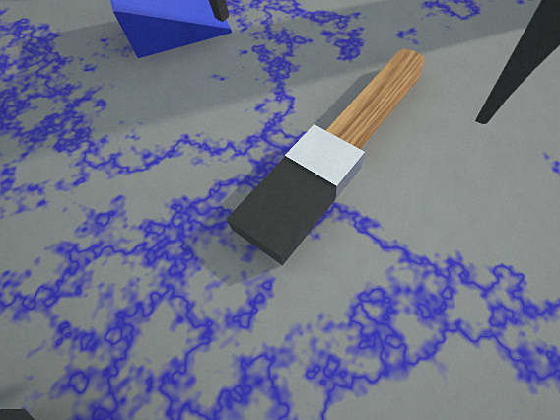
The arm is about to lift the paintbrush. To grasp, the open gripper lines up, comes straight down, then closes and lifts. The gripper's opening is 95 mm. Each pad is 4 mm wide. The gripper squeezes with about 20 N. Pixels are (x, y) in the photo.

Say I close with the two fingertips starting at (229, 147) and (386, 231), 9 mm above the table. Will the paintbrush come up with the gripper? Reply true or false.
true
